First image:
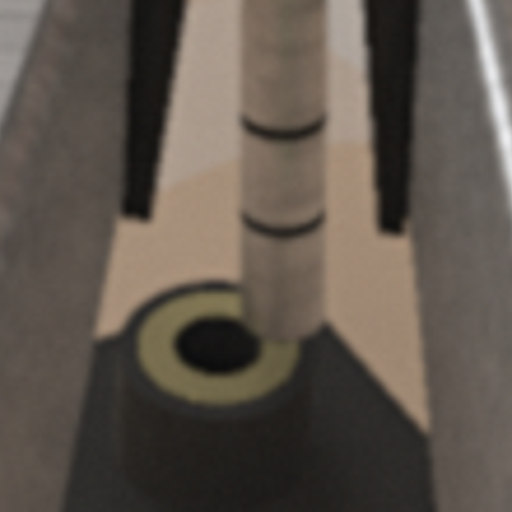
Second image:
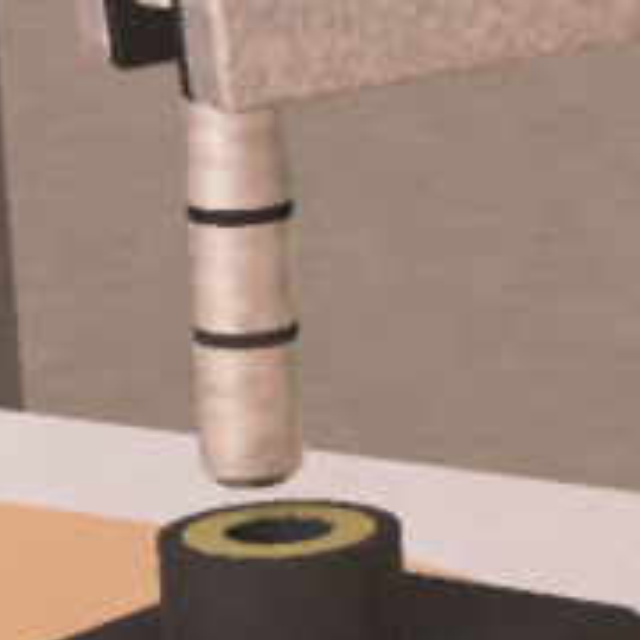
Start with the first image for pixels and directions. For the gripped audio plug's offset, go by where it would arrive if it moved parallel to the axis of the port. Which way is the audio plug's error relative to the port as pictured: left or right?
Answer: Right
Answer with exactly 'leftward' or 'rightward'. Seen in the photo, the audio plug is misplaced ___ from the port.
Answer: rightward
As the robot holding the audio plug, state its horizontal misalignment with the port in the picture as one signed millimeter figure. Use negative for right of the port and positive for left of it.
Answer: -5 mm
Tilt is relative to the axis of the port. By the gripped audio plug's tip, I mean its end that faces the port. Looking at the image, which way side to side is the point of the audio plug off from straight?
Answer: Right
